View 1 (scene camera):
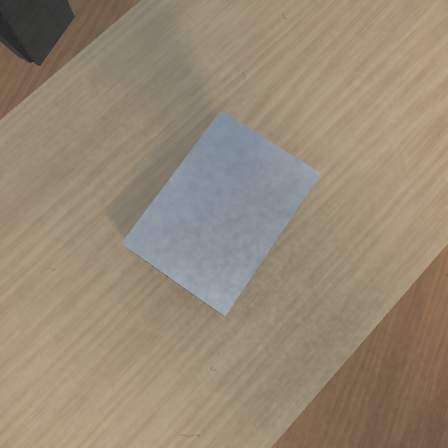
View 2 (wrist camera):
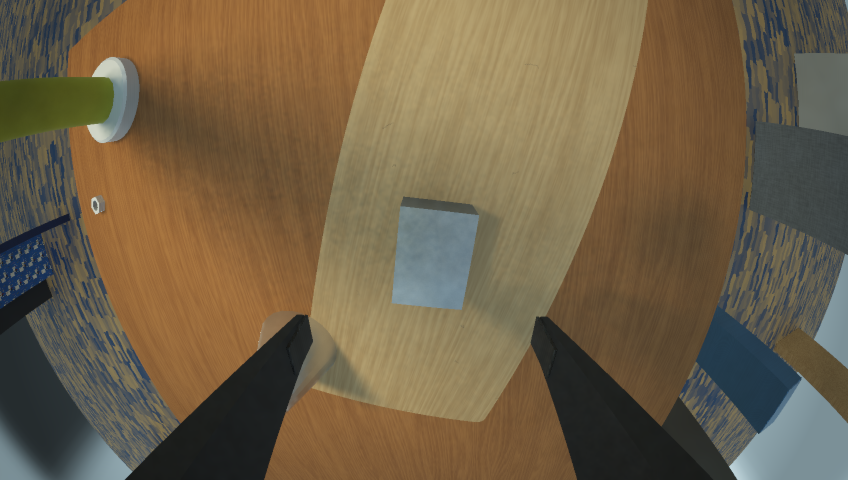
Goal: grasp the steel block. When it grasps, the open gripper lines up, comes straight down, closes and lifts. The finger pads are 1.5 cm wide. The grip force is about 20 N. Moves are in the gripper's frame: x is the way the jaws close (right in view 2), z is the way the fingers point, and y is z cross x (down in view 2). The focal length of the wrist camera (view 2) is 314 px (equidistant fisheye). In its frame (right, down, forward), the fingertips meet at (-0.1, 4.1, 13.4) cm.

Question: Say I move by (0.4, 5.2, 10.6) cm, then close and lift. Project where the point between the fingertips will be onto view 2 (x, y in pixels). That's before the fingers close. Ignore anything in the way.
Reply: (426, 307)

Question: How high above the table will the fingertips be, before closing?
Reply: 1.0 cm

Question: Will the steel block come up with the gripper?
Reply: No

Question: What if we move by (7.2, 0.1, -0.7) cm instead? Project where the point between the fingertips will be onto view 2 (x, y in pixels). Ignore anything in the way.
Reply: (577, 336)

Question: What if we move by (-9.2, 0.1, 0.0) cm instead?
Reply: (236, 322)

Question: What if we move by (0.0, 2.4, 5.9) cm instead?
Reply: (422, 308)

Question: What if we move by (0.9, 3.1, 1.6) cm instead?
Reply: (438, 360)

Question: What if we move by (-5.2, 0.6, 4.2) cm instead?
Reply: (332, 294)

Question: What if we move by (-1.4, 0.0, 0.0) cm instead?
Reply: (389, 331)

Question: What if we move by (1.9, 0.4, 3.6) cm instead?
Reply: (455, 299)

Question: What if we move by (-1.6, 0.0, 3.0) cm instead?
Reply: (392, 298)
